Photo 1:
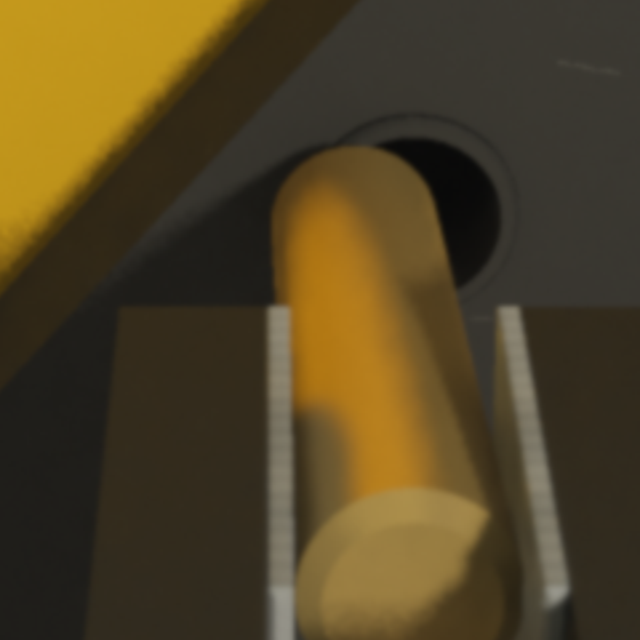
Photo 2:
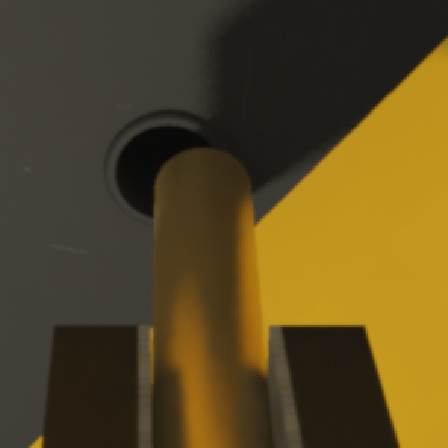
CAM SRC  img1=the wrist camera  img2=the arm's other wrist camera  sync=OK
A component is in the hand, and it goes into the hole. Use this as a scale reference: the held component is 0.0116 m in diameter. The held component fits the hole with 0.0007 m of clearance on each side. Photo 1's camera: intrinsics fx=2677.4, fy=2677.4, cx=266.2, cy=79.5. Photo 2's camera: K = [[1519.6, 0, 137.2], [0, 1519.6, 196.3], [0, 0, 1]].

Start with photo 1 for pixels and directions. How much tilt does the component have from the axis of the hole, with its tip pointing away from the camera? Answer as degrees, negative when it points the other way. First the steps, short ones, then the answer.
If it were straight, the component would be seen about 24° from end-on
It's seen about 19° from end-on
Its rear end leans 24 - 19 = 5° towards the camera, so its tip points away from the camera
=> 5
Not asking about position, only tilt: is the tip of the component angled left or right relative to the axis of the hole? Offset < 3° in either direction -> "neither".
neither
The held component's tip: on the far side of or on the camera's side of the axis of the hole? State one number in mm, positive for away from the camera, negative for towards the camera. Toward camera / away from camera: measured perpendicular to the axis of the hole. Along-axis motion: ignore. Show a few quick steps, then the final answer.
Photo 1: tip at (352, 219), hole at (411, 220)
Photo 2: tip at (202, 184), hole at (167, 173)
Let g be the gap along the axis, d the offset away from photo 1's camera, and s the offset to the right in photo 1
s ≈ -4.1 mm
In photo 1 it looks -0.7 mm out along the axis: 0.4 g + 0.91 d + 0.02 s = -0.7
In photo 2 it looks 1.4 mm out along the axis: 0.43 g - 0.9 d + 0.08 s = 1.4
Solving: g = 1.4 mm, d = -1.3 mm
=> -1.3
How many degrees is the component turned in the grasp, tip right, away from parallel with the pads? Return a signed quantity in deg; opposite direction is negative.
-1
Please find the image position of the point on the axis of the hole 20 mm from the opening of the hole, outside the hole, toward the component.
(429, 344)
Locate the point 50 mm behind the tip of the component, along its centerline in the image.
(399, 521)
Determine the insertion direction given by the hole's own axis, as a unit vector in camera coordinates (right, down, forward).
[-0.01, -0.35, 0.94]
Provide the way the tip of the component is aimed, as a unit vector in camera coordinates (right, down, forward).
[-0.02, -0.27, 0.96]
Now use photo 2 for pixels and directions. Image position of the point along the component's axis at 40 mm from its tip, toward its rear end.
(210, 391)
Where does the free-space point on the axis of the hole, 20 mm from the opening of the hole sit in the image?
(169, 251)
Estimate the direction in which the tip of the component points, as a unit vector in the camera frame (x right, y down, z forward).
[0.02, -0.52, 0.85]
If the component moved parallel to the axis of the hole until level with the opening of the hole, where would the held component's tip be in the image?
(202, 179)
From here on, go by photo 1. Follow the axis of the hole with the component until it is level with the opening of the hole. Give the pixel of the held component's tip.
(352, 211)
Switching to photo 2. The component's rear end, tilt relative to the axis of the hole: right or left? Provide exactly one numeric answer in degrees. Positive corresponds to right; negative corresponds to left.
-1
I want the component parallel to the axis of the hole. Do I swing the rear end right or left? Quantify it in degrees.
Right, 1°
